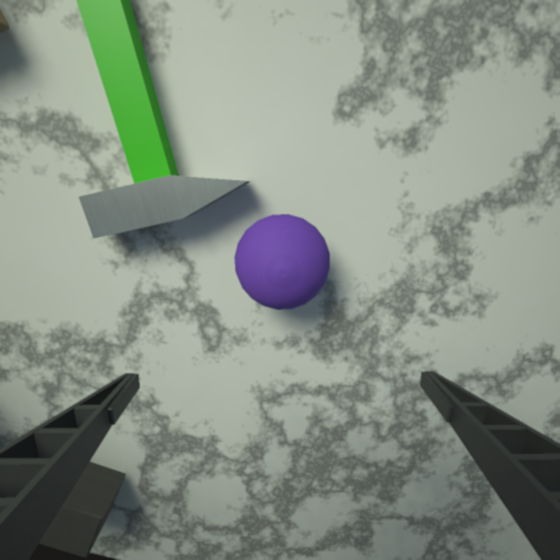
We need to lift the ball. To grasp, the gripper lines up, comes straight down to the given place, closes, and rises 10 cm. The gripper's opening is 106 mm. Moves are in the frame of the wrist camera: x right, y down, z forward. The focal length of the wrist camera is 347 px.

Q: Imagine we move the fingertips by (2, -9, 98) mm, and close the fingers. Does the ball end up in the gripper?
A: No.

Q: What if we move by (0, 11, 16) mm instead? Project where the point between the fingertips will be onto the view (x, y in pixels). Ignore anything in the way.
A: (280, 393)

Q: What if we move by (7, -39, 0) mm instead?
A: (299, 274)

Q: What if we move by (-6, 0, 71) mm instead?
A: (269, 344)

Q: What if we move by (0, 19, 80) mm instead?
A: (280, 373)
